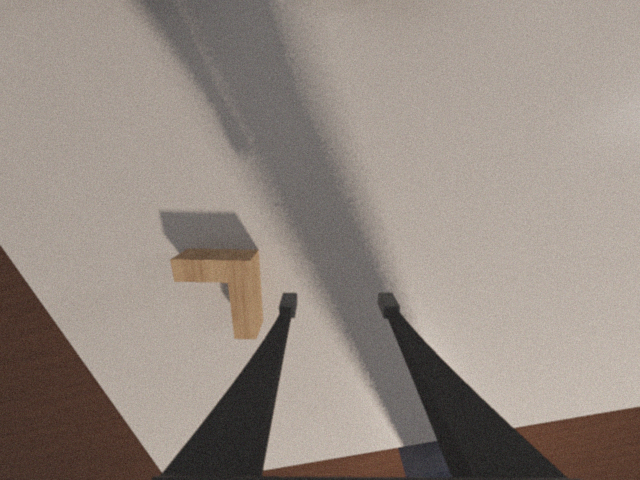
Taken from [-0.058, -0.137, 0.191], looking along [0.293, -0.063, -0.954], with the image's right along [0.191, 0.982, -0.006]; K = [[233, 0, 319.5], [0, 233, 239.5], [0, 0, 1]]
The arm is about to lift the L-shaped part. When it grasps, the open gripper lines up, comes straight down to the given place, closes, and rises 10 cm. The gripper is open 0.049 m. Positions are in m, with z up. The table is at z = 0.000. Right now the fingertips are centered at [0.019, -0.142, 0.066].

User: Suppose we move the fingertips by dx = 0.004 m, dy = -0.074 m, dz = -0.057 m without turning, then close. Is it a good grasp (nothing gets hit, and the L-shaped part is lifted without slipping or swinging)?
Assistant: Yes.

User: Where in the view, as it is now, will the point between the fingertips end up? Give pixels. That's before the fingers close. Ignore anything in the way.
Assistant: [250, 281]

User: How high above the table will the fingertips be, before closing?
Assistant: 0.009 m

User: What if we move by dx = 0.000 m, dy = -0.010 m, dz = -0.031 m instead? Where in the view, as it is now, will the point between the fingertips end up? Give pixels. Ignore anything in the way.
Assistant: [322, 277]

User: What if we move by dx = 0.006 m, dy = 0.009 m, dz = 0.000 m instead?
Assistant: [352, 304]

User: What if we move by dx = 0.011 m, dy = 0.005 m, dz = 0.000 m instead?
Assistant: [348, 311]

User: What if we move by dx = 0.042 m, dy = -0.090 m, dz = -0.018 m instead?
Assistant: [229, 352]

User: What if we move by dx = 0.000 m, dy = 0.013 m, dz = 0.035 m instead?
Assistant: [369, 333]

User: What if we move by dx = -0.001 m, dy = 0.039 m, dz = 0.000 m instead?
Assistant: [401, 286]

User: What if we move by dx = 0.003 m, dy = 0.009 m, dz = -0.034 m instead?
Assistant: [347, 275]

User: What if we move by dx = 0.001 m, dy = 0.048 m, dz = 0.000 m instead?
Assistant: [416, 286]
